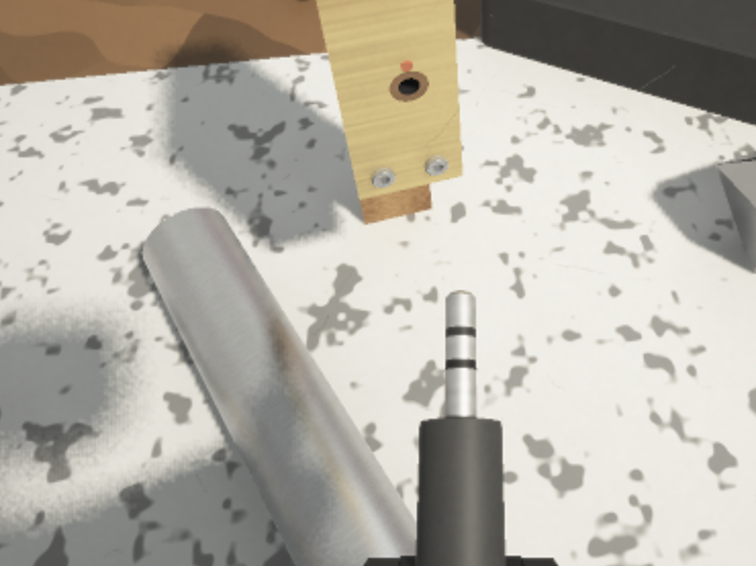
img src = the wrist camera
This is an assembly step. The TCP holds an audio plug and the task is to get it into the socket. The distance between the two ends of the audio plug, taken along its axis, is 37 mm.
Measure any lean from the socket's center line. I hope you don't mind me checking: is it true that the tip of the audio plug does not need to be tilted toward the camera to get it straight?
Yes

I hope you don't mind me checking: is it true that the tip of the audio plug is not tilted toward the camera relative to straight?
No

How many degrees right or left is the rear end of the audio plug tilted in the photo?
17° left.

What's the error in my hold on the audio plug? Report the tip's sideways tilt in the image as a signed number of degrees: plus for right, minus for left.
17°

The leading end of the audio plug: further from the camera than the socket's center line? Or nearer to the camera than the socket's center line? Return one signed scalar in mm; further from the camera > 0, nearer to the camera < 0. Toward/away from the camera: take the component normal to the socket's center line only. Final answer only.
-6

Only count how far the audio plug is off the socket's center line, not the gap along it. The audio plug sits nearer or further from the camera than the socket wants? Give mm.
Nearer, 6 mm.
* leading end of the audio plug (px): [460, 293]
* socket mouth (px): [409, 86]
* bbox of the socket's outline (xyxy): [398, 77, 420, 94]
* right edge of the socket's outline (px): [419, 83]
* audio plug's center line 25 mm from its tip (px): [460, 542]
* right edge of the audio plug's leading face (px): [471, 293]
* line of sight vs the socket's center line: 43 degrees
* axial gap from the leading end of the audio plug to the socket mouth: 43 mm
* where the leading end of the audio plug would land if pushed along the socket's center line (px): [389, 63]
